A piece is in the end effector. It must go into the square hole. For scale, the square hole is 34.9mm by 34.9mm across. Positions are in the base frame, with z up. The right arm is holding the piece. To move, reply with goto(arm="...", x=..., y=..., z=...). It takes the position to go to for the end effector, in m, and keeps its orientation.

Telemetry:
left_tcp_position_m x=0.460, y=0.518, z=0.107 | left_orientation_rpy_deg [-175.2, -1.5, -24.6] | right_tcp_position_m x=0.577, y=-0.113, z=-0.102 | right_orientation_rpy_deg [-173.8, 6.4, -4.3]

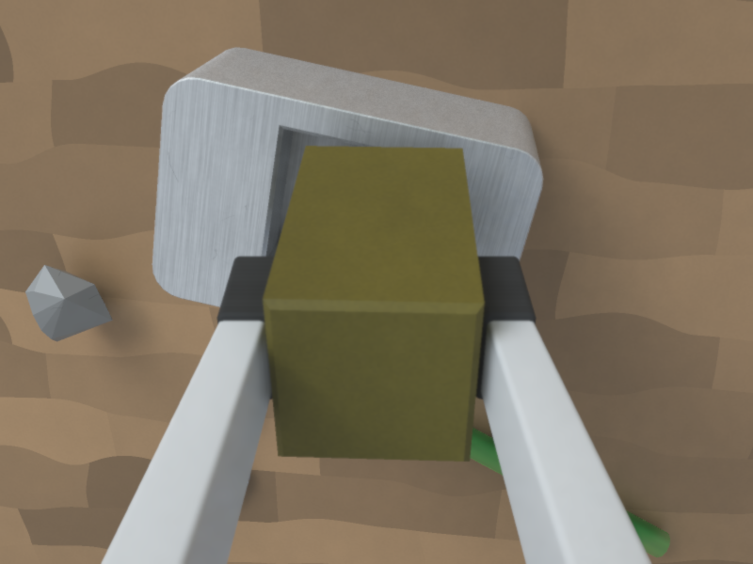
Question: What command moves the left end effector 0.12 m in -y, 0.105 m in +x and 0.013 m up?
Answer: goto(arm="left", x=0.565, y=0.398, z=0.120)
